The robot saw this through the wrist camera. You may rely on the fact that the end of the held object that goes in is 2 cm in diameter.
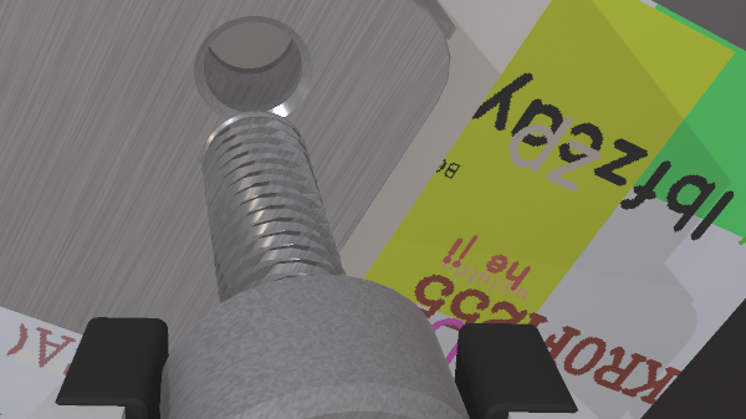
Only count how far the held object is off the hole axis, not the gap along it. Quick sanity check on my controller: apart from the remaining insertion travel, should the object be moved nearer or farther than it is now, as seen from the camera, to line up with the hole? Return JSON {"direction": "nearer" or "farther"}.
{"direction": "nearer"}
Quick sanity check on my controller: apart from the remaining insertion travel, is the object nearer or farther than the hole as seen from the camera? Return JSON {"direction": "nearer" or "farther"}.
{"direction": "farther"}
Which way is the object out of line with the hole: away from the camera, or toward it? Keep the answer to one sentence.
It is out of line away from the camera.
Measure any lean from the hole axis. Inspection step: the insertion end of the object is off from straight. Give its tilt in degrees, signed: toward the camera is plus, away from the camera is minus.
6°
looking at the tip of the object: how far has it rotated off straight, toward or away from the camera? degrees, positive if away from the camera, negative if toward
-6°
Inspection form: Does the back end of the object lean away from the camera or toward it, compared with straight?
The back end leans 6° away from the camera.
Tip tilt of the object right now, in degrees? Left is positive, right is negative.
+4°
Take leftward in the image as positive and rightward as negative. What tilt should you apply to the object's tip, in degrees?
-4°
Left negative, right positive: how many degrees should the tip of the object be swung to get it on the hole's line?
4°
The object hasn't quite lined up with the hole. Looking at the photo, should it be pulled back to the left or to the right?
It should be pulled back to the right.
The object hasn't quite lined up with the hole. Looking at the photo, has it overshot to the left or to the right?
It has overshot to the left.
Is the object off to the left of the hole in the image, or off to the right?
It's off to the left.
